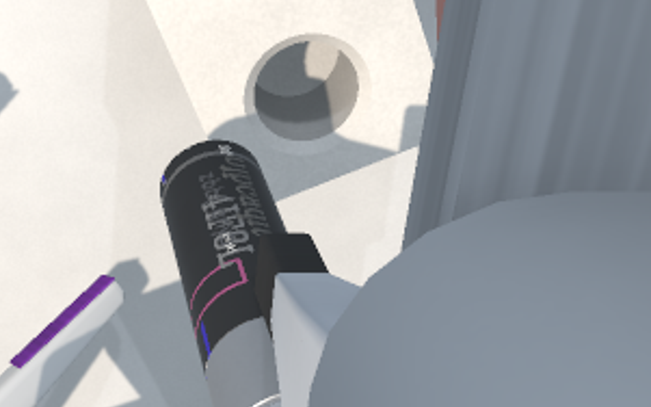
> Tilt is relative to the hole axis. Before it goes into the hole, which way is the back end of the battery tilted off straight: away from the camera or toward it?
The back end is tilted 8° away from the camera.

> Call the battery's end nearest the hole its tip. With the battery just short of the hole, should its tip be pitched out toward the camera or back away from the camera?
Back away from the camera

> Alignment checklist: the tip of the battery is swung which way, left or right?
left

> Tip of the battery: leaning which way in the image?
Left

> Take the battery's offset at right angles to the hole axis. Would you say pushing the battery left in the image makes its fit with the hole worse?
Yes

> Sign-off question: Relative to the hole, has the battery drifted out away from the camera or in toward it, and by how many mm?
Out away from the camera, 7.1 mm

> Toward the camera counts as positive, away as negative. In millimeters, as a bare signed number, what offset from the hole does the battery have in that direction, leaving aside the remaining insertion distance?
-7.1

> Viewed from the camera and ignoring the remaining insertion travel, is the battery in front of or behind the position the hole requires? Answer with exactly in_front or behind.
behind
